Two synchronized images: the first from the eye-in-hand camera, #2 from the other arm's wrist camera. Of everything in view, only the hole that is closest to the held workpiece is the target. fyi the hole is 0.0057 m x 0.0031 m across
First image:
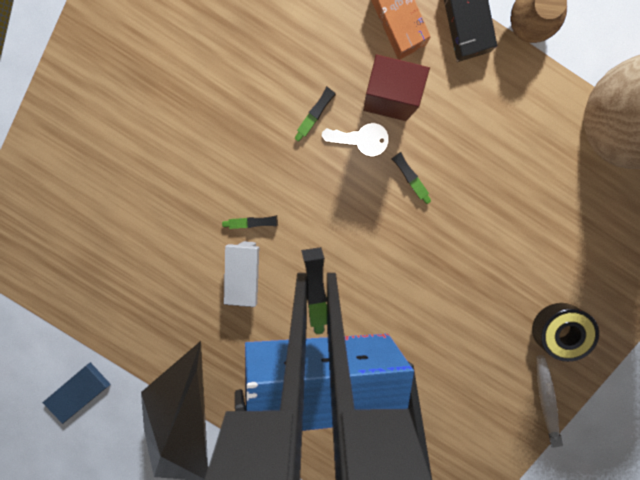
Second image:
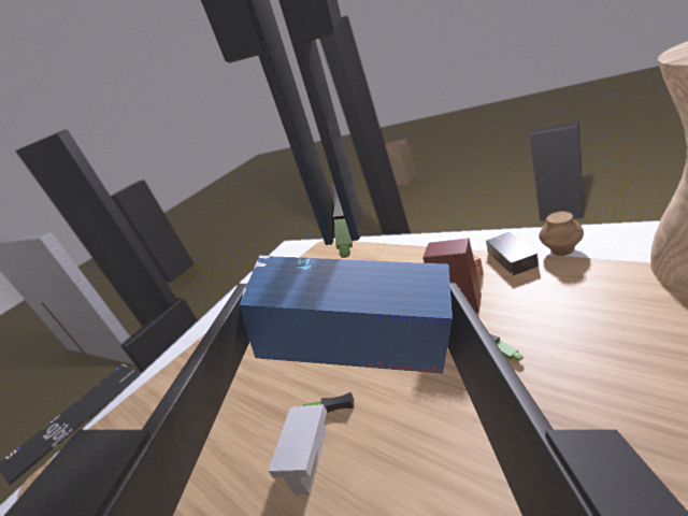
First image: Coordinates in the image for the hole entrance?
[327, 360]

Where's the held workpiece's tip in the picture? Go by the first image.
[319, 332]

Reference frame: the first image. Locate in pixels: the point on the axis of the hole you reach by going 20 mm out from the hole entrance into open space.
[330, 321]

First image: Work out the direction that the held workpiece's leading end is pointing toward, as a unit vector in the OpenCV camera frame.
[0.05, 0.83, 0.55]

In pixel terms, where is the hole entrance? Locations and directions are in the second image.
[351, 280]

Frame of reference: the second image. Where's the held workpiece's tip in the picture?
[344, 256]

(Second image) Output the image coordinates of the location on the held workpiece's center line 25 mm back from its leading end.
[342, 214]

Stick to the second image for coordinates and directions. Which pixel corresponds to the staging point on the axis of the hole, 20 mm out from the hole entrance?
[356, 250]

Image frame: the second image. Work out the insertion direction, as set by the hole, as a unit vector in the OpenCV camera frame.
[-0.13, 0.66, -0.74]

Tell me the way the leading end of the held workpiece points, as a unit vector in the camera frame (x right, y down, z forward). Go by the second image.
[0.05, 0.81, -0.59]

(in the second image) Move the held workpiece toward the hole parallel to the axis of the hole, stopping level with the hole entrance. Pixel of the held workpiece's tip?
[339, 279]

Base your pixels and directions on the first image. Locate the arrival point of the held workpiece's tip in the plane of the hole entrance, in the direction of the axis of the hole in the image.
[317, 361]

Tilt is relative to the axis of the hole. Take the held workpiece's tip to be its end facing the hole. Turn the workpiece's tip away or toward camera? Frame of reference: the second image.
toward

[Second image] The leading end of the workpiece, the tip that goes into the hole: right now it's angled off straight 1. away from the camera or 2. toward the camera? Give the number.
1

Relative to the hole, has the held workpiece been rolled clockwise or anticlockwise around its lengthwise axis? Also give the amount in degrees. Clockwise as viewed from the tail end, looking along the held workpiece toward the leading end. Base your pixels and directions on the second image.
Hard to tell from this view: somewhere between 15° clockwise and 15° anticlockwise. A closer look or another angle would help.

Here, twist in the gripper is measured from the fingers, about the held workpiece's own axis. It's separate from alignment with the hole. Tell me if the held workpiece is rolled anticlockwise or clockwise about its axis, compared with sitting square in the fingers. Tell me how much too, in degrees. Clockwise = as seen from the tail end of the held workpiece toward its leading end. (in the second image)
Can't tell exactly from this view: probably between 1° clockwise and 28° anticlockwise. I'd look again from closer, or from another side.

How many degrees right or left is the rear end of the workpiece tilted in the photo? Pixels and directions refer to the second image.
12° left.

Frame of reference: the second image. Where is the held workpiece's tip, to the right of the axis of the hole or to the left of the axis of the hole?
Left

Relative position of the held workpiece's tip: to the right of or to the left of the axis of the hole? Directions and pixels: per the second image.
Left

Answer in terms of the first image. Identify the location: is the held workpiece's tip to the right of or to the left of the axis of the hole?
Left
